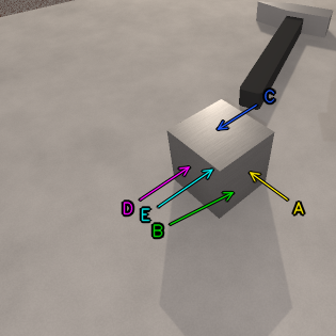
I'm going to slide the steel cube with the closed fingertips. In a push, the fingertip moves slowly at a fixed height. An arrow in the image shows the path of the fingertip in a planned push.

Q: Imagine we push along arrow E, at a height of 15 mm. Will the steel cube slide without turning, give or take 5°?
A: Yes
